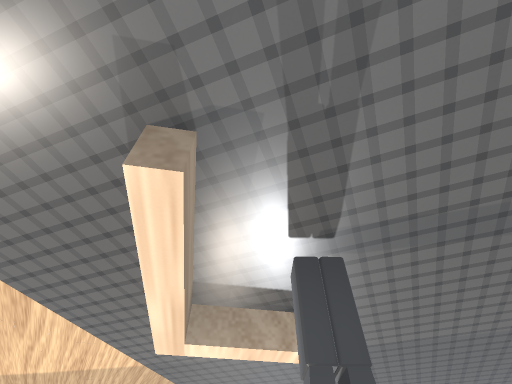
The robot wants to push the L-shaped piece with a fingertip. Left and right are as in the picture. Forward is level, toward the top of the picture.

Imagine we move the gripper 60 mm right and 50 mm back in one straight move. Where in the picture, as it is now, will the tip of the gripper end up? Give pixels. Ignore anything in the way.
(421, 325)

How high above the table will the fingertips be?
11 mm

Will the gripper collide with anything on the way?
No.
